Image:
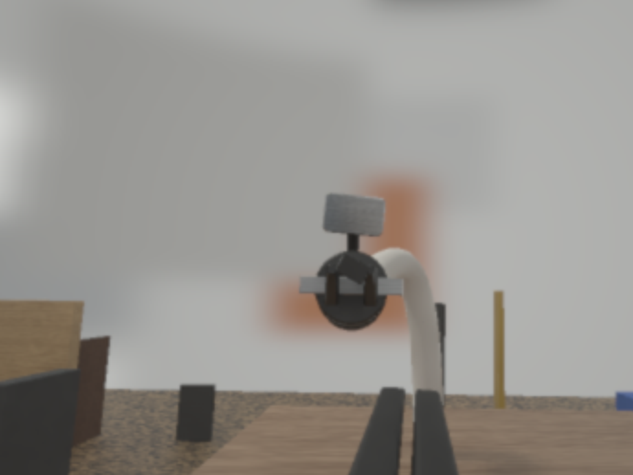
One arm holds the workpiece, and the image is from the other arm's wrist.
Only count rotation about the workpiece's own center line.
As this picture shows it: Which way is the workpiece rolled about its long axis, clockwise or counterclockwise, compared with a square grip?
Clockwise
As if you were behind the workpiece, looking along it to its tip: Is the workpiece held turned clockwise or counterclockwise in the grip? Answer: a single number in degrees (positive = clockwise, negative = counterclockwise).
-27.3
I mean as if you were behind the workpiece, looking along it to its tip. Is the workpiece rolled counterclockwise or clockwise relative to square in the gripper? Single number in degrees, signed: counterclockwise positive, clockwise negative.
27.3
